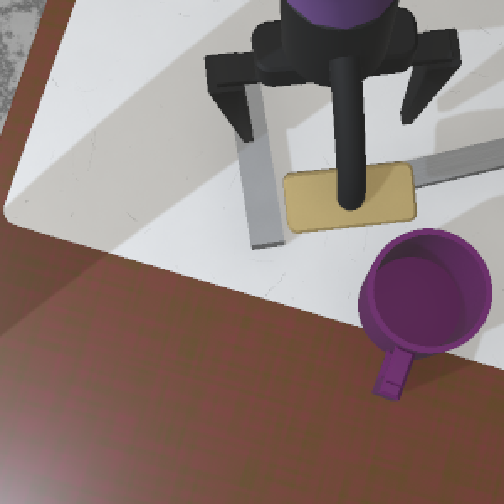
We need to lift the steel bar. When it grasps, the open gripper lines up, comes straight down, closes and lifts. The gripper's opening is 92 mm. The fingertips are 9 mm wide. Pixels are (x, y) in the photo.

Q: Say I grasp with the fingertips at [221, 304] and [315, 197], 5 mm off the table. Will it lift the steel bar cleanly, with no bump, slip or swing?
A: No
